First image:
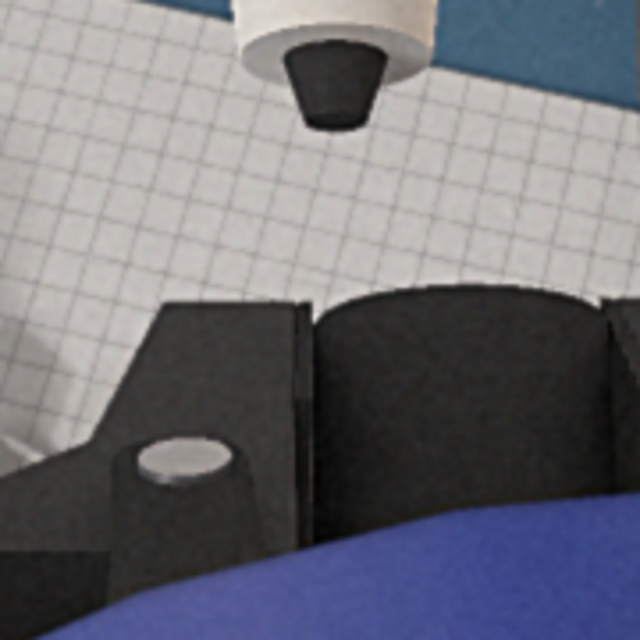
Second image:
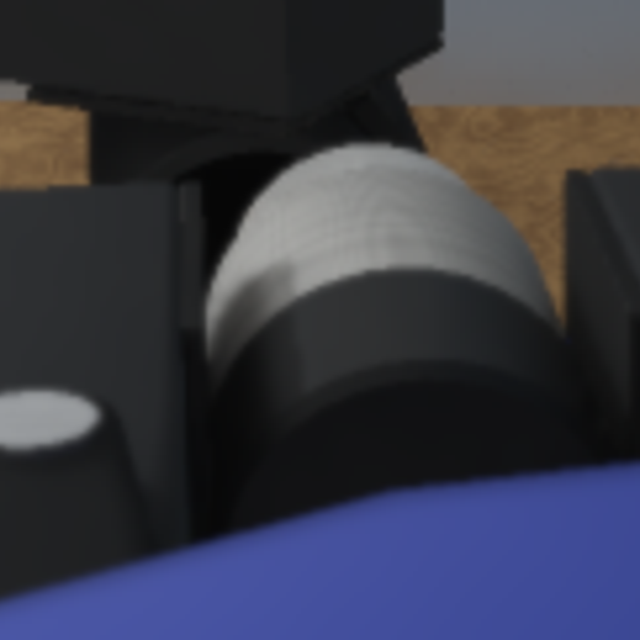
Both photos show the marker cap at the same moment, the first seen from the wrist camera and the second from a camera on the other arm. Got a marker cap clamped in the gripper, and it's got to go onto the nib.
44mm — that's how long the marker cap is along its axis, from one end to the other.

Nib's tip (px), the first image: (336, 122)
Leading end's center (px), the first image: (459, 322)
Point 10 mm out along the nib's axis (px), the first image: (337, 258)
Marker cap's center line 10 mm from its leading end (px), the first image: (463, 472)
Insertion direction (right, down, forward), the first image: [-0.02, -0.96, 0.27]
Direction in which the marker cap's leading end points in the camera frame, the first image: [-0.01, -0.95, 0.31]
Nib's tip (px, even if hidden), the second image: (360, 243)
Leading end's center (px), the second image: (257, 286)
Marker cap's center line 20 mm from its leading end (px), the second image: (236, 180)
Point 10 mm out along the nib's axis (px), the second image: (348, 183)
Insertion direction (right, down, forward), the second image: [0.01, 0.27, -0.96]
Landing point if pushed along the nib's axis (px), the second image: (266, 390)
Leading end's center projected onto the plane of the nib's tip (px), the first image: (453, 97)

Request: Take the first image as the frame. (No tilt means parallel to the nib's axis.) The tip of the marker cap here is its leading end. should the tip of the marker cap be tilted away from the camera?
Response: no

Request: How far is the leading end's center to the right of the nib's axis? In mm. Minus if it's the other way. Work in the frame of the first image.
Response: 8.2

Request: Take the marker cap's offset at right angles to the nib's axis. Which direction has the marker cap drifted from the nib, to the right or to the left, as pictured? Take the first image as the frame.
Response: It has drifted to the right.

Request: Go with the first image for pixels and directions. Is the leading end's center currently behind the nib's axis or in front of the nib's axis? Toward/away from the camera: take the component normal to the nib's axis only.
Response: In front
